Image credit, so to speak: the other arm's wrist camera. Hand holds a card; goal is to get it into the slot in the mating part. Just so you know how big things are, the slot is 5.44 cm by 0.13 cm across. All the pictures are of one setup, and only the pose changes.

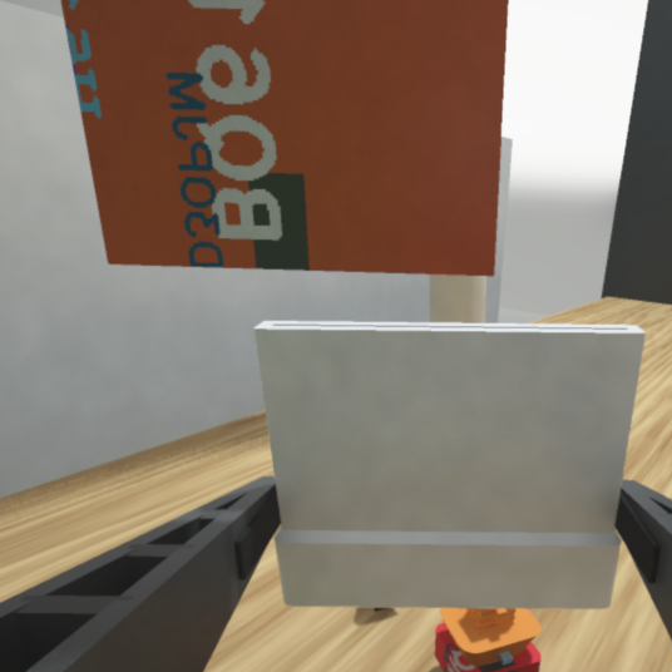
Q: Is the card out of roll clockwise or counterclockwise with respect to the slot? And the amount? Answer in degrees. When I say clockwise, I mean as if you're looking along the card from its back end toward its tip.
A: 2 deg clockwise
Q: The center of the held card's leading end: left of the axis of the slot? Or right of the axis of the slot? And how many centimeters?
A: 2.13 cm left
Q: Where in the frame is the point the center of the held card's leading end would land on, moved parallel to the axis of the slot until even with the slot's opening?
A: [307, 331]
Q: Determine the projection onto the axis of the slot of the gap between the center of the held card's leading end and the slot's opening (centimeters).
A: 0.86

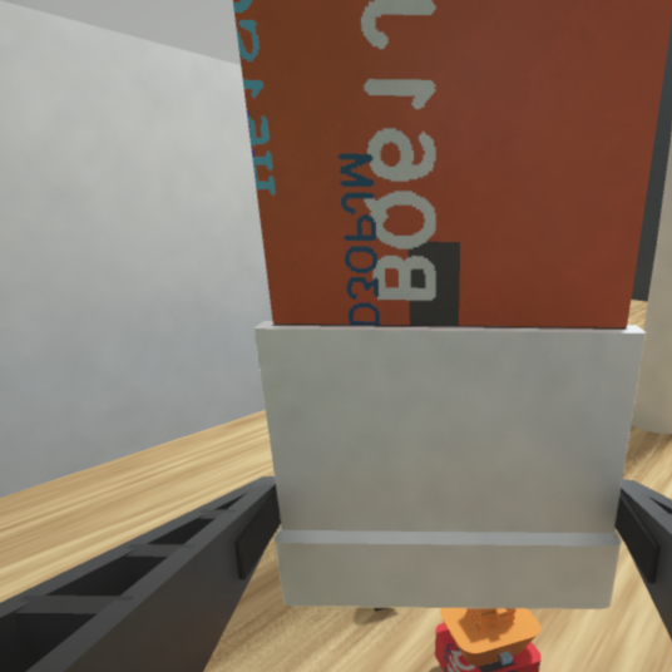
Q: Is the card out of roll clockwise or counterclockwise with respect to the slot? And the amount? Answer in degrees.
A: 0 deg
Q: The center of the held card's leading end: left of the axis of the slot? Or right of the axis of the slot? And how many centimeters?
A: 0.00 cm
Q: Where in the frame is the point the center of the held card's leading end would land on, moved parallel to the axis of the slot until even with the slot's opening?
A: [450, 326]
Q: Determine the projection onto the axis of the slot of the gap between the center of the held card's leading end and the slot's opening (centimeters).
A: 0.01

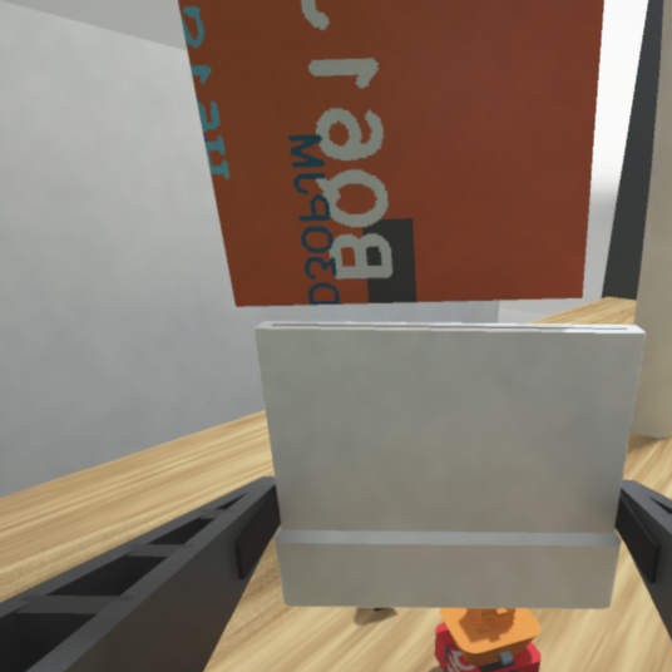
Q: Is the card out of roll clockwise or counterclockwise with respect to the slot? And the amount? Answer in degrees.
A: 0 deg
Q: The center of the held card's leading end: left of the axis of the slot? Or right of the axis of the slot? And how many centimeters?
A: 0.64 cm left
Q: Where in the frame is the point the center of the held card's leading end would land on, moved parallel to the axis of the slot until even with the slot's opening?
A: [409, 321]
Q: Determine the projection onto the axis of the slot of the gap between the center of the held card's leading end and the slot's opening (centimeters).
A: 0.30

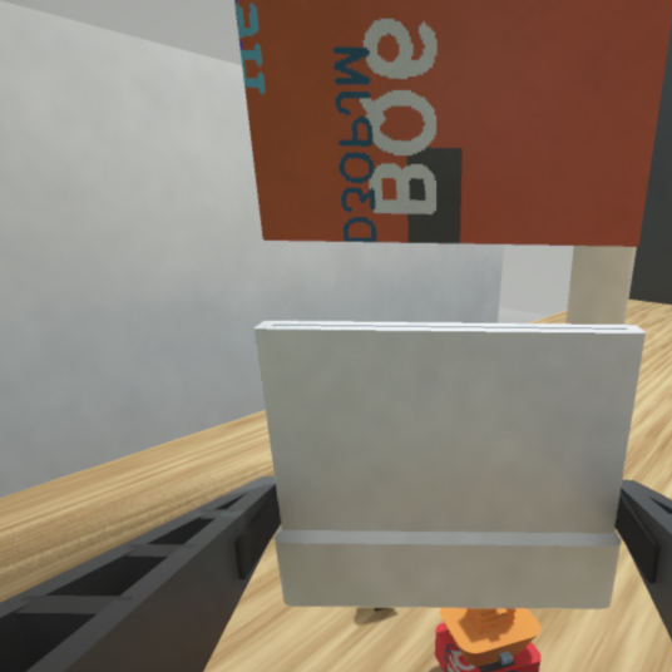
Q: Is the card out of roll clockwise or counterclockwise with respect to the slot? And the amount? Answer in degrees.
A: 0 deg
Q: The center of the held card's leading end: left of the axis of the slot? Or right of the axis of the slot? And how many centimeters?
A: 0.00 cm
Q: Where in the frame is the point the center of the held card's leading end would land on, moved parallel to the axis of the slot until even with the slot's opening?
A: [450, 326]
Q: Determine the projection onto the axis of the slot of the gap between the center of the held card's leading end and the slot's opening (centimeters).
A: 1.20

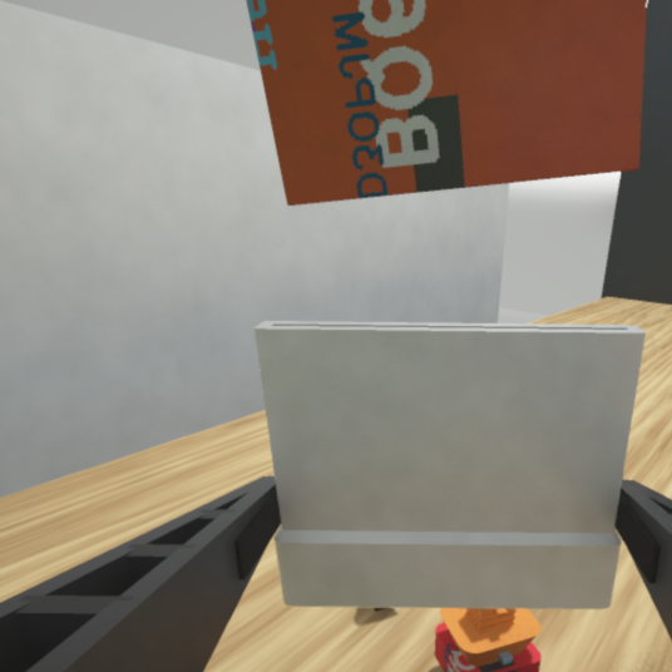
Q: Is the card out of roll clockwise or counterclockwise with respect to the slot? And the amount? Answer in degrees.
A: 5 deg clockwise
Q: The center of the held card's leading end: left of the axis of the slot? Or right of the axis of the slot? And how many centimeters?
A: 0.07 cm right
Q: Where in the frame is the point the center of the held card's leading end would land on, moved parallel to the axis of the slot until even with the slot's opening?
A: [454, 315]
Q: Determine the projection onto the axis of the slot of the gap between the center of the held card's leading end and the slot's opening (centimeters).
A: 1.92

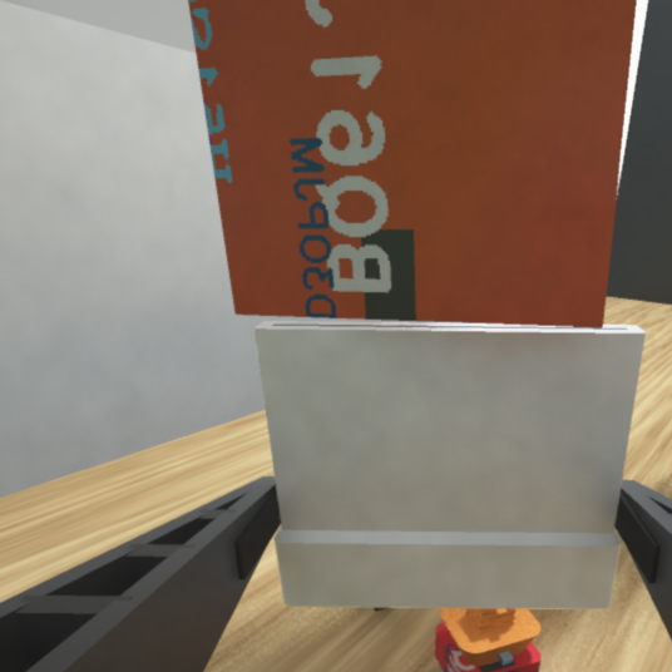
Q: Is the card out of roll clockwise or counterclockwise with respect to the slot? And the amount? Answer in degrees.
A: 12 deg clockwise
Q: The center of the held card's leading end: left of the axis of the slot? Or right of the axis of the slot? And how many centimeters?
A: 0.62 cm left
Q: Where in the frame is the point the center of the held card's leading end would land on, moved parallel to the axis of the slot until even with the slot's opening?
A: [408, 334]
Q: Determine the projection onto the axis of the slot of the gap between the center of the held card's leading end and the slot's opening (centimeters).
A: 0.20
